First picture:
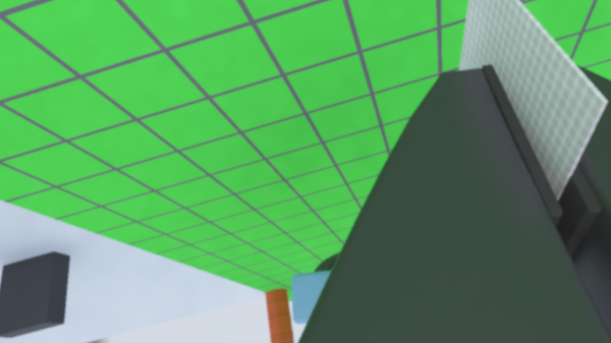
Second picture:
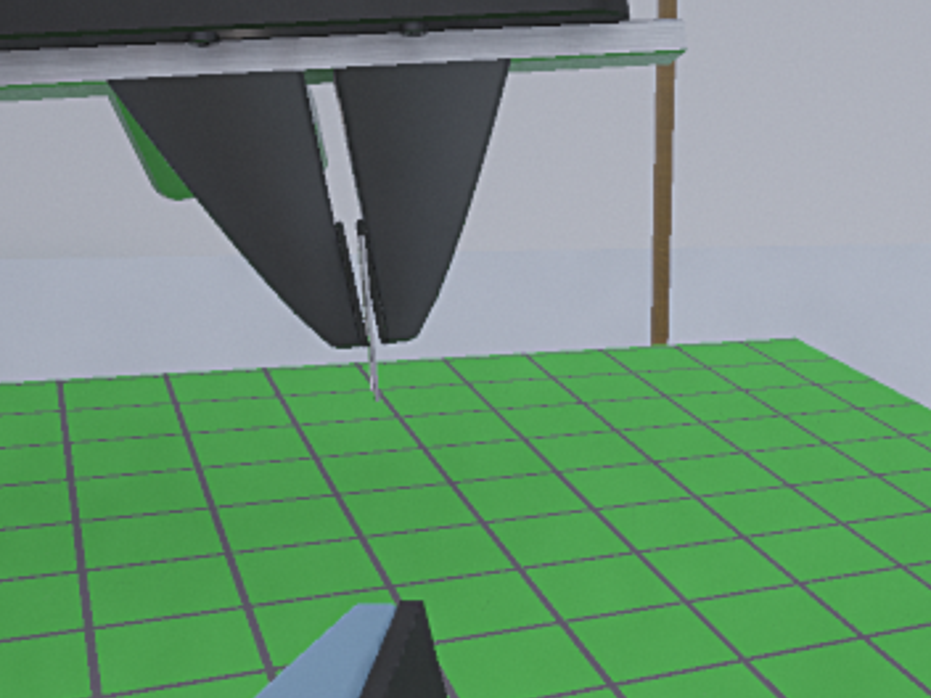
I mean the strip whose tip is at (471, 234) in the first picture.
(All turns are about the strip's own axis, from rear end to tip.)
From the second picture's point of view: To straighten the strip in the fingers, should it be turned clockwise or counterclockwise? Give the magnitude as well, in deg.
counterclockwise, 6°
